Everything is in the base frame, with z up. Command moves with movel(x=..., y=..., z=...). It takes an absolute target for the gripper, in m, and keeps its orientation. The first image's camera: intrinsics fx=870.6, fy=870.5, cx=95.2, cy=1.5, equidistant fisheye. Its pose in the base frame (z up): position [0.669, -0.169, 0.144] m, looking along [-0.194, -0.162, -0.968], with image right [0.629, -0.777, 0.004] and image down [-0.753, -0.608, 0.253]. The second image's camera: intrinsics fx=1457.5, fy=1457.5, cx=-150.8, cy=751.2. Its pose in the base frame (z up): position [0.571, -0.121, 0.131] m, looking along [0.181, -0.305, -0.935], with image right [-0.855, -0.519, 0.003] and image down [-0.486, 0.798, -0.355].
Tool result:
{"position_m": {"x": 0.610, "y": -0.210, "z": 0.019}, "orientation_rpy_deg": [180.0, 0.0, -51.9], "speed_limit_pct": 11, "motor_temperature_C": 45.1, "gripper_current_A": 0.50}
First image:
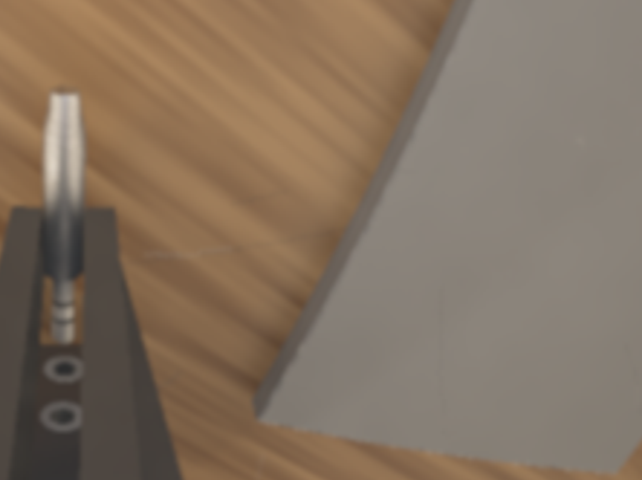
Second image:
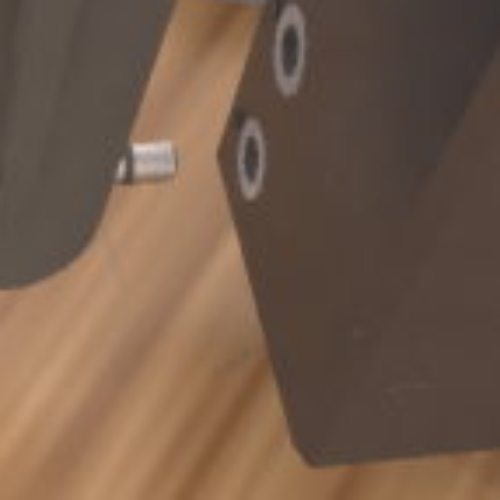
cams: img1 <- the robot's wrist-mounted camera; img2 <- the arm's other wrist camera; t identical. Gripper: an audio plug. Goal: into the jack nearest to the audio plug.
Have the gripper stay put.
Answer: movel(x=0.610, y=-0.210, z=0.019)
